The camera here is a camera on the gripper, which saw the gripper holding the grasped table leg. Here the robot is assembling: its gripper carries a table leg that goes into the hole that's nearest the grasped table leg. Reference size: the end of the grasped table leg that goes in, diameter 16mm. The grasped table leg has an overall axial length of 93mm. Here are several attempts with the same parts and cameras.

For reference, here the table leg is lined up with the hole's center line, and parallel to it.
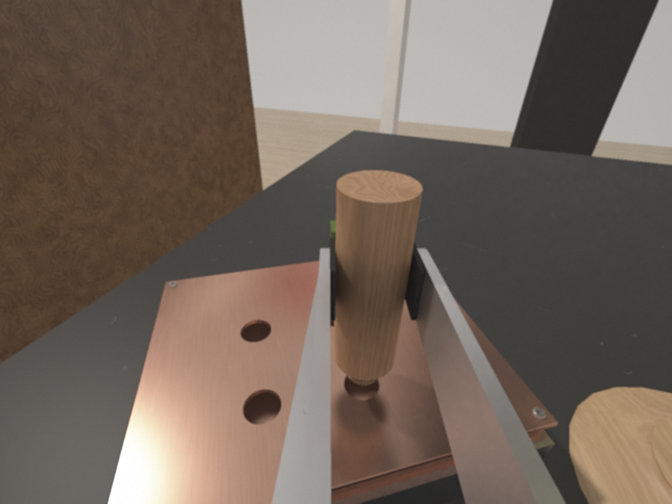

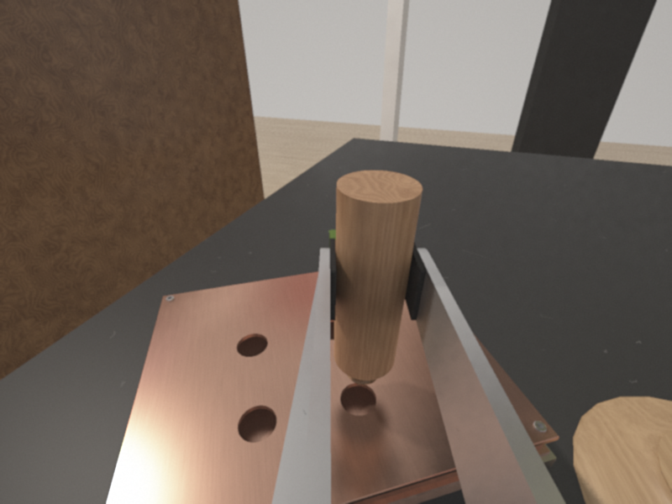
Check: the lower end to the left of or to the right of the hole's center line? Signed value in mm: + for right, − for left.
1.5
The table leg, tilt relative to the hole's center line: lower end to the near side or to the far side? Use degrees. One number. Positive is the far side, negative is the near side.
1
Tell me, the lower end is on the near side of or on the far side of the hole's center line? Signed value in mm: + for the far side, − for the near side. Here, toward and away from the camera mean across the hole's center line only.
5.2
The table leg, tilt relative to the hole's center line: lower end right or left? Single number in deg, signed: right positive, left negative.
-1
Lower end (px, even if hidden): (362, 371)
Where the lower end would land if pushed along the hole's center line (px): (361, 389)
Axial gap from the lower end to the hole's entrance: 13.3 mm

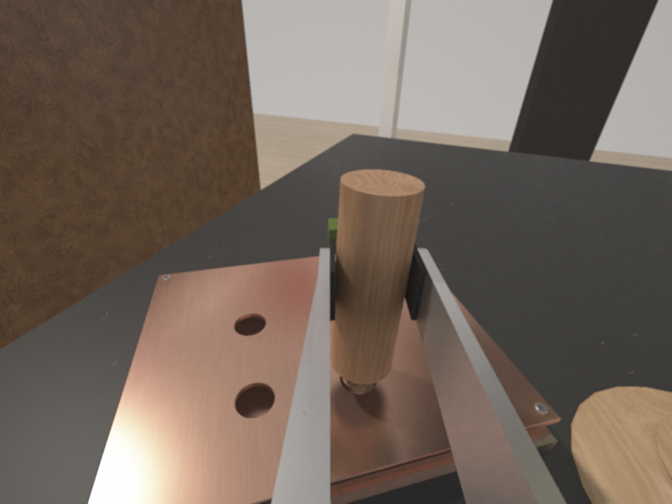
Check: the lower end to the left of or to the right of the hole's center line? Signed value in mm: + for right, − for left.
0.3
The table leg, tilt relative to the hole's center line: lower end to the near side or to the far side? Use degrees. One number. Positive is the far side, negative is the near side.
-3
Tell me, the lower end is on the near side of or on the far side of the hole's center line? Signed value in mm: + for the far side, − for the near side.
-1.9
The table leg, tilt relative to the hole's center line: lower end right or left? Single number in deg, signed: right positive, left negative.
-1
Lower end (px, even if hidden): (358, 377)
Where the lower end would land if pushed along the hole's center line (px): (358, 381)
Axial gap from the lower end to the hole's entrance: 3.1 mm

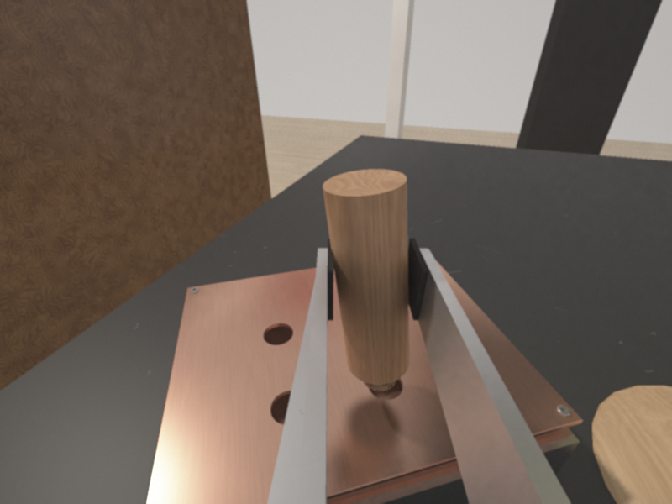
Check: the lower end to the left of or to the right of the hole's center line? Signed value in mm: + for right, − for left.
-2.9
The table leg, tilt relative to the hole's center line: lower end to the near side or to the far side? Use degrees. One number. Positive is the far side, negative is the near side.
-2
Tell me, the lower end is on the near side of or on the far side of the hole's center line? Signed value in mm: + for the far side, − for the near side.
-6.7
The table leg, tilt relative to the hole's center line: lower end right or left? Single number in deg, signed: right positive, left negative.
6
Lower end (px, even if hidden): (379, 377)
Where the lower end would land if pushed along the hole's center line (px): (377, 395)
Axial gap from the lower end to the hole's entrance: 13.0 mm

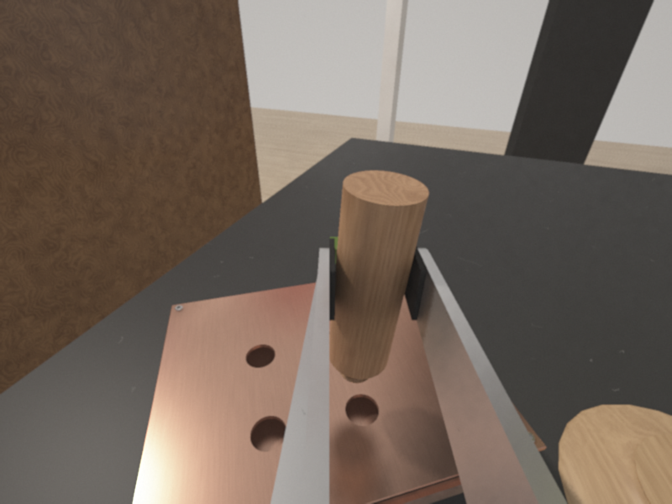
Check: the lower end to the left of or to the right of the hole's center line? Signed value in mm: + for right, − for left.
-4.9
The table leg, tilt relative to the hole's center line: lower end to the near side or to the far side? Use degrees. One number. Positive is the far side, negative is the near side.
0
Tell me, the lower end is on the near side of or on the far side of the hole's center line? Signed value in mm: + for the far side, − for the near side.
2.0
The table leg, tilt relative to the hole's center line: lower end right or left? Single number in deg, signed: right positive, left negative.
-3
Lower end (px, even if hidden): (355, 369)
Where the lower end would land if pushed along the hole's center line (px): (352, 404)
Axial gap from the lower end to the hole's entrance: 28.4 mm

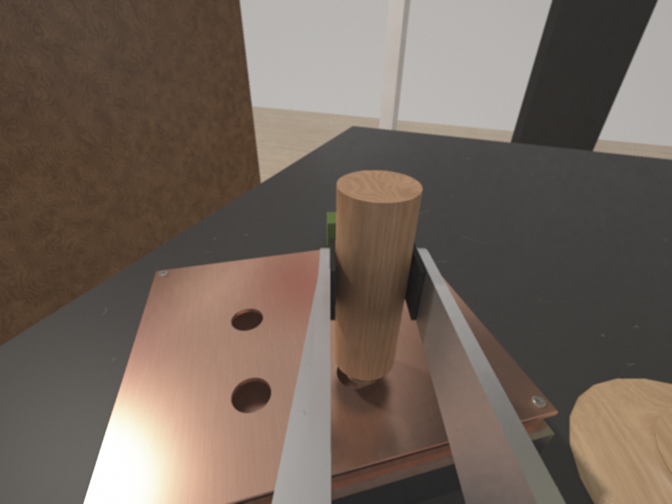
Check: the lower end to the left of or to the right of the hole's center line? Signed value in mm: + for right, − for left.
3.6
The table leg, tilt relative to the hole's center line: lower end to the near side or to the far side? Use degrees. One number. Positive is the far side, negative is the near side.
0
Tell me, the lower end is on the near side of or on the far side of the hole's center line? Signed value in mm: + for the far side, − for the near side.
0.9
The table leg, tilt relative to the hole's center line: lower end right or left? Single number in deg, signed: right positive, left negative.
0
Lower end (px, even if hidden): (362, 371)
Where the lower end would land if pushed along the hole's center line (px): (362, 371)
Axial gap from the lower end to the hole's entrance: 0.1 mm

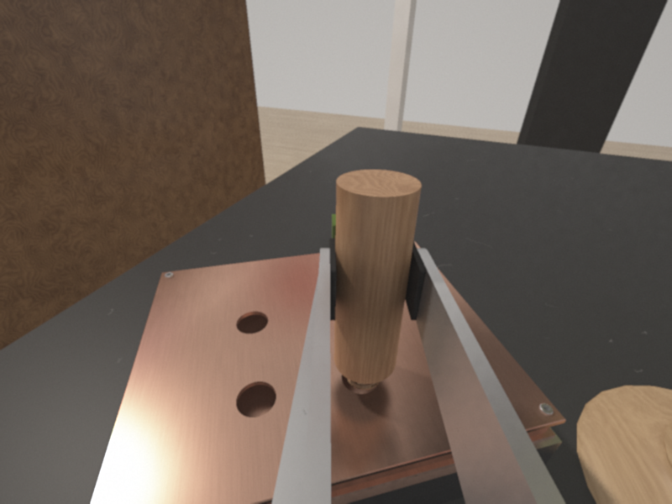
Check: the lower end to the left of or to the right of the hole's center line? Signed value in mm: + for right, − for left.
1.5
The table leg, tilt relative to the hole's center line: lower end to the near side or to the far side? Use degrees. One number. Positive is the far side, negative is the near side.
-3
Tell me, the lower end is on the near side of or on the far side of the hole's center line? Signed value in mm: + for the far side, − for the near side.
-0.7
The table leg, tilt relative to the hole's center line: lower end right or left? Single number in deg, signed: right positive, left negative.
0
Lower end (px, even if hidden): (363, 376)
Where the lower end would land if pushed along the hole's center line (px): (363, 378)
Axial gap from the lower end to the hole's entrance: 1.8 mm

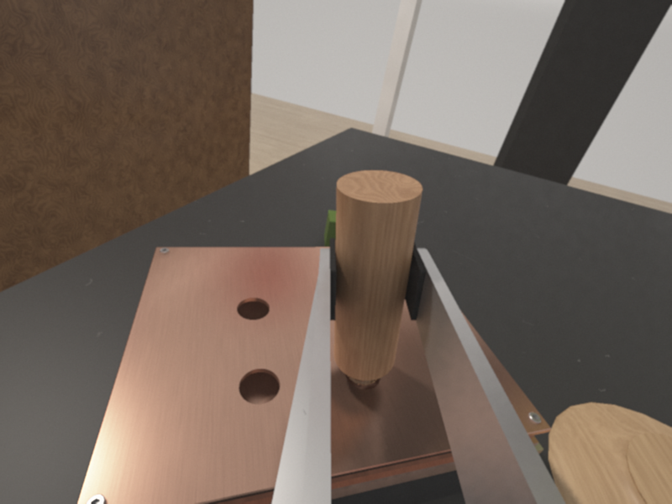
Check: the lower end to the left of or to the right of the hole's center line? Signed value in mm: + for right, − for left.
-0.2
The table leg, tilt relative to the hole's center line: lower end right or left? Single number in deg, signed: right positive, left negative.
8
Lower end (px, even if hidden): (362, 371)
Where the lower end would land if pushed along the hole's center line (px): (362, 373)
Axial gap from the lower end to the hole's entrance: 1.3 mm
